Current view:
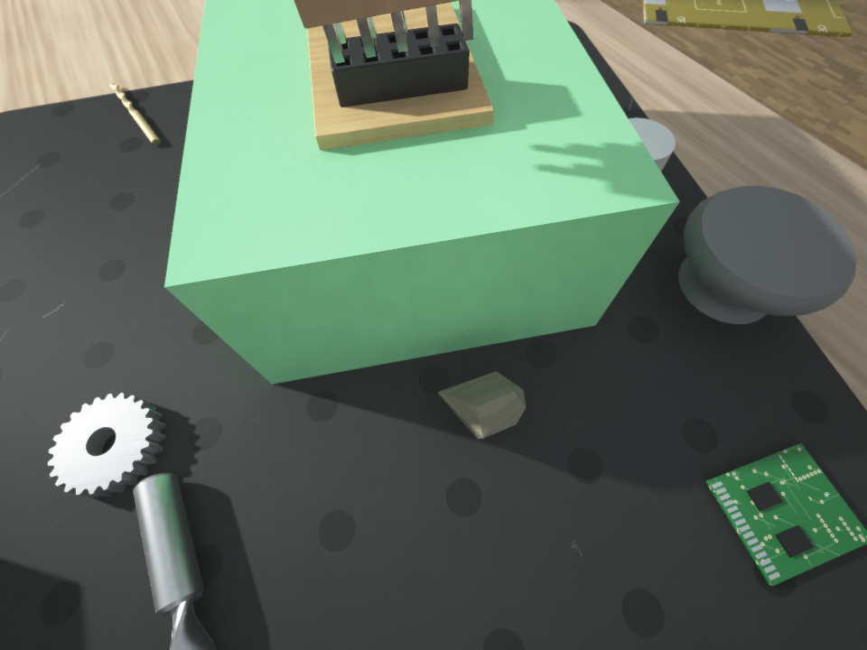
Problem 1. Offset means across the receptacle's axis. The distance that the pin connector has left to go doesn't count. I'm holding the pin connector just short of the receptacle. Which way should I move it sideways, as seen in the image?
Left.
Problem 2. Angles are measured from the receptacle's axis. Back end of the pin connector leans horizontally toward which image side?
Left
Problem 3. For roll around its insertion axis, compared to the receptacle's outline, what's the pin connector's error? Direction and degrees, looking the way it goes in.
Clockwise 7°
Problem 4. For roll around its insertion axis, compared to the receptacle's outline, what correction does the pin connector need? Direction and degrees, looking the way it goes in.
Counterclockwise 7°
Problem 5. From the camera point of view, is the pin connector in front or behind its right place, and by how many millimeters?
In front, 16.0 mm
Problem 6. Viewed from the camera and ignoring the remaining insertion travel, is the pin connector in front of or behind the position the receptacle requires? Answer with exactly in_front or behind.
in_front
